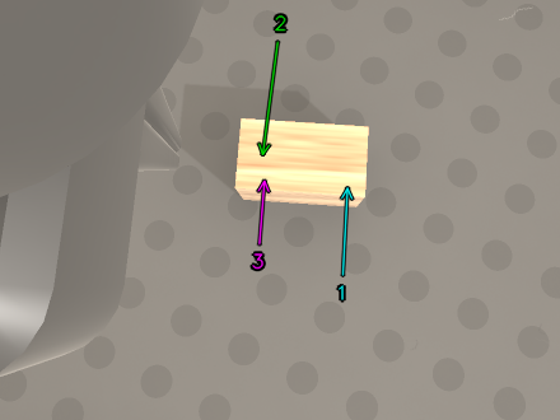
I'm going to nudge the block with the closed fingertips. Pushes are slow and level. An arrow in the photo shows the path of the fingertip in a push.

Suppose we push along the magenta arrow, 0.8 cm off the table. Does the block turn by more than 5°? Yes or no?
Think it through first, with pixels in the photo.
The push goes from (259, 244) to (264, 181).
In the photo, it goes mostly up.
The center of mass is at (302, 165).
The push's line passes left of the center of mass.
Pushing up, left of the center of mass, turns it clockwise.
Answer: Yes
